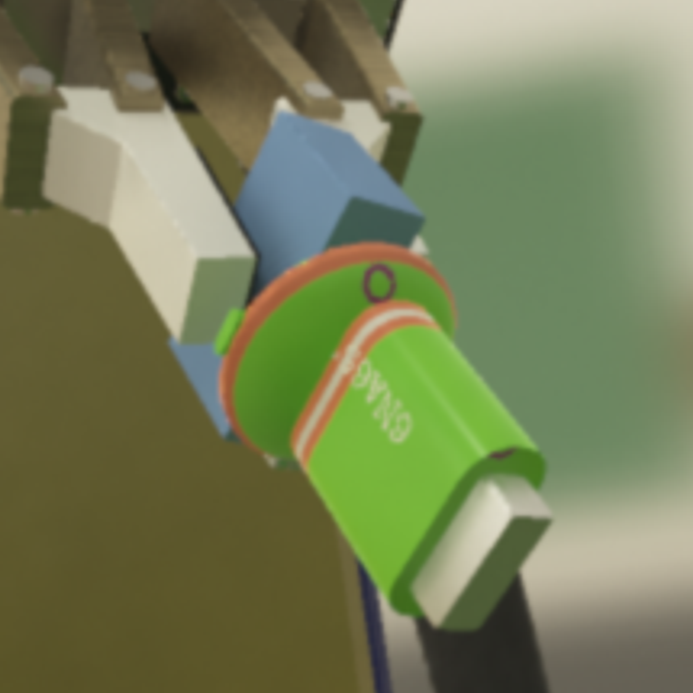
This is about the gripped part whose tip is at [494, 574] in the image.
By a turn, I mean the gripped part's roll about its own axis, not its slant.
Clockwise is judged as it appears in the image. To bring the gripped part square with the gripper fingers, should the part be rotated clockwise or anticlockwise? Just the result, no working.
anticlockwise
